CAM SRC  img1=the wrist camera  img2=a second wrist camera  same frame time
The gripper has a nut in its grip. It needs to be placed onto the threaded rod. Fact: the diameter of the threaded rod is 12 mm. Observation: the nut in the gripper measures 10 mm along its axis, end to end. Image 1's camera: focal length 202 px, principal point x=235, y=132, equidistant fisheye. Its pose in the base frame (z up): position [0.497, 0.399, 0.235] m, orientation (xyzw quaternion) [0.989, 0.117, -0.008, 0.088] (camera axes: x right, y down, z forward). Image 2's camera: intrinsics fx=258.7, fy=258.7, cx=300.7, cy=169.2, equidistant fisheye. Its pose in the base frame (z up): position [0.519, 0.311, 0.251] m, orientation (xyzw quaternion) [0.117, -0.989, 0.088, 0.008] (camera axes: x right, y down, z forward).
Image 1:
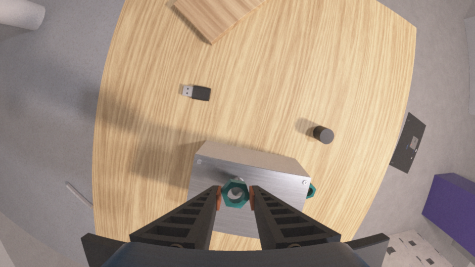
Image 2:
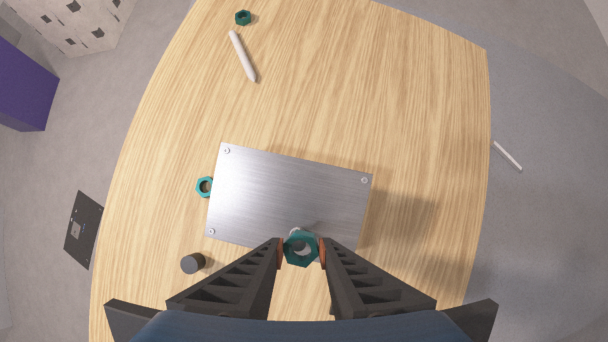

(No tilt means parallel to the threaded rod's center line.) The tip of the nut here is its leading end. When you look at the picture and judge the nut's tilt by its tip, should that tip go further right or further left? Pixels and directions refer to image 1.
The tip should go further right.
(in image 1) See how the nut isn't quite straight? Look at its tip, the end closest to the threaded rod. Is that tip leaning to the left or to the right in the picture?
Left
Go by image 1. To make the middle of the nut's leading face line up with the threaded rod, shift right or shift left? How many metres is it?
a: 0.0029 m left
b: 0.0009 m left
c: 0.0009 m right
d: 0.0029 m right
d
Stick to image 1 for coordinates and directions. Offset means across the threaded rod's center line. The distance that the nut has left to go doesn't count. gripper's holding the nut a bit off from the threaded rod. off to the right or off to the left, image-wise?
to the left
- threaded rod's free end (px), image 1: x=238, y=190
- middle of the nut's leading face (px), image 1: x=234, y=191
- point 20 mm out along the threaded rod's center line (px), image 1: x=238, y=197
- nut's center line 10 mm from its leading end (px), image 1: x=236, y=195
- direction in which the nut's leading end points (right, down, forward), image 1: [-0.12, 0.01, 0.99]
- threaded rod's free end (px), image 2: x=297, y=243
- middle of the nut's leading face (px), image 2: x=302, y=245
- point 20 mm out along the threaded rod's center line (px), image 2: x=297, y=253
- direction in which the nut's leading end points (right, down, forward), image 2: [0.12, -0.01, 0.99]
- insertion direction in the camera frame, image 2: [0.00, 0.00, 1.00]
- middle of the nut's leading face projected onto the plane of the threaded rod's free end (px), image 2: x=302, y=243
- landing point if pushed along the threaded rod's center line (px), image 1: x=234, y=189
